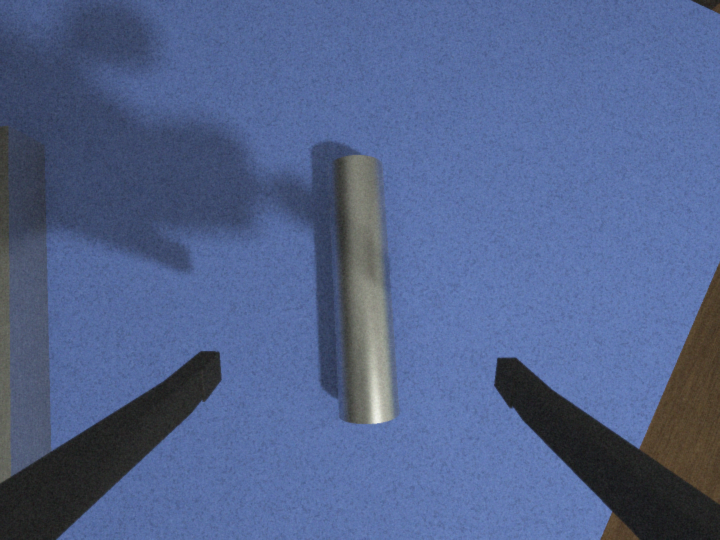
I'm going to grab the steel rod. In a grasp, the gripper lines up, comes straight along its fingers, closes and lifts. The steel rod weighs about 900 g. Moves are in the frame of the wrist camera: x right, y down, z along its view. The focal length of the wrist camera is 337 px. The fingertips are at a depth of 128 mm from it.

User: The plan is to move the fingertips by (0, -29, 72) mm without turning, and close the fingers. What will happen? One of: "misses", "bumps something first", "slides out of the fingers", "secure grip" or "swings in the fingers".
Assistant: secure grip

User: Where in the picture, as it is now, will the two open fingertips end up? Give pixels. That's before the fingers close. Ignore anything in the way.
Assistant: (271, 282) and (446, 285)

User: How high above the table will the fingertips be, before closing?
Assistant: 7 mm

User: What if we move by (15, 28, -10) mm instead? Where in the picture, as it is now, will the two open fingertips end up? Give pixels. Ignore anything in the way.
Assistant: (251, 455) and (549, 461)

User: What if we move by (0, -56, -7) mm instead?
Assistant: (213, 215) and (503, 222)

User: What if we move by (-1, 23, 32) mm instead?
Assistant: (246, 396) and (466, 401)

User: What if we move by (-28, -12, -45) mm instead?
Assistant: (32, 368) and (457, 377)

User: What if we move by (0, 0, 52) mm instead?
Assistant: (261, 338) and (456, 342)

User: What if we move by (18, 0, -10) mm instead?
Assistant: (262, 373) and (559, 379)

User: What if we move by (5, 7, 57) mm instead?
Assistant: (272, 349) and (461, 353)

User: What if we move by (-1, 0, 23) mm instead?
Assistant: (239, 351) and (472, 356)
